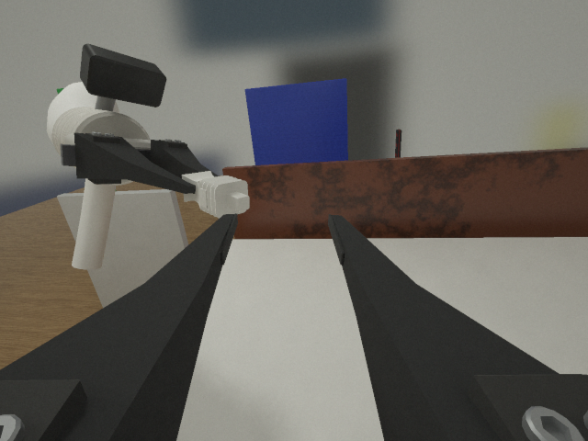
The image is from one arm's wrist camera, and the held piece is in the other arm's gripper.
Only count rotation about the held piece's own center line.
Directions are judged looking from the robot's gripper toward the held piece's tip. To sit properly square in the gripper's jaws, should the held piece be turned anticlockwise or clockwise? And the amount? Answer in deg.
8 degrees anticlockwise
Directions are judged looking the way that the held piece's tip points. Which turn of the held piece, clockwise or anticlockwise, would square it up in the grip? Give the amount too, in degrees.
8 degrees anticlockwise
